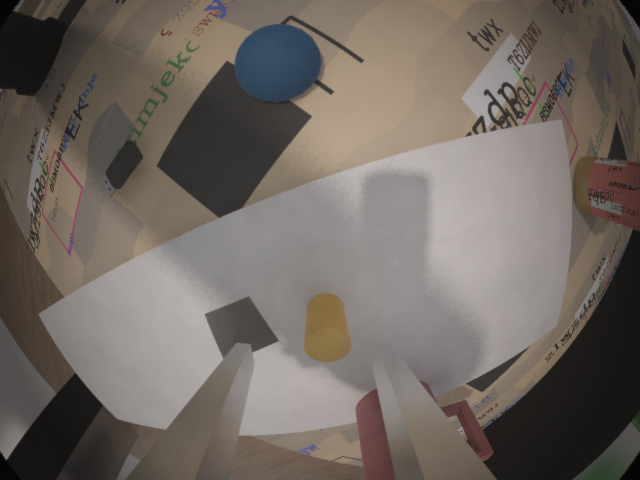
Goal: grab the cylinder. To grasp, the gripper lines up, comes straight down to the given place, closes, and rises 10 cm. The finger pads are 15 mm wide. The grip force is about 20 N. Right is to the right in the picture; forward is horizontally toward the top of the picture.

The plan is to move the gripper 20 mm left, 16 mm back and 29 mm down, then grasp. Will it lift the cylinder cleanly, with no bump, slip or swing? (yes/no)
no

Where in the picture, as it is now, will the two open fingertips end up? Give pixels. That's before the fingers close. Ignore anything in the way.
(235, 338) and (327, 341)

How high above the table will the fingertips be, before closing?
11 mm

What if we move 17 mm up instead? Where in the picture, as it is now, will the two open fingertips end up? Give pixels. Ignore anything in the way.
(244, 380) and (381, 380)
